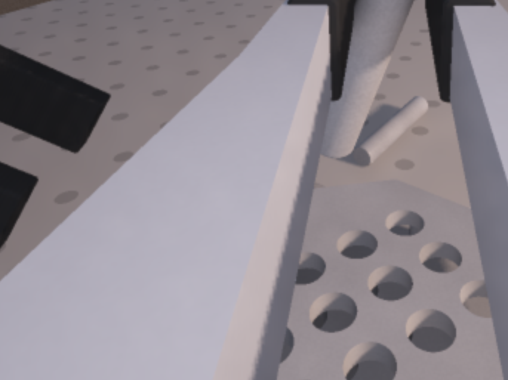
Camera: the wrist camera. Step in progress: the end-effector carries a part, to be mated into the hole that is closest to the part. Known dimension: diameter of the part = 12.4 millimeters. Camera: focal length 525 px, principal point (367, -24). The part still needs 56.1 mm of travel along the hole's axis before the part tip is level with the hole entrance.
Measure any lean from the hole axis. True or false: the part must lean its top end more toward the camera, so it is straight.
False
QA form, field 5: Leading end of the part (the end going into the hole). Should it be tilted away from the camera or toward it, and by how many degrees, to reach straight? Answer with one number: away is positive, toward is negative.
-13.5°
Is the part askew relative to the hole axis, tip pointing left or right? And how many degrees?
18.0° left
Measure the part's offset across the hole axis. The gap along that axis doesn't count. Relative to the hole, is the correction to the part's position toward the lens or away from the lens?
Away from the lens
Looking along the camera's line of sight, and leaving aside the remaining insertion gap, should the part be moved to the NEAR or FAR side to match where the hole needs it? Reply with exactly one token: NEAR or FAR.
FAR
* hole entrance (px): (333, 311)
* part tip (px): (330, 142)
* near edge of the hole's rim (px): (333, 332)
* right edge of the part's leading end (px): (350, 145)
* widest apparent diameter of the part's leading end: 43 px
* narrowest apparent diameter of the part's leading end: 29 px
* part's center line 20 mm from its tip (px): (353, 81)
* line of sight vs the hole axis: 45.4°
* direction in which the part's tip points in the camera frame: [-0.31, 0.87, 0.39]
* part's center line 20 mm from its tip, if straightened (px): (327, 69)
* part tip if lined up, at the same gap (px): (327, 134)
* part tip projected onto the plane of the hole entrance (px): (336, 322)
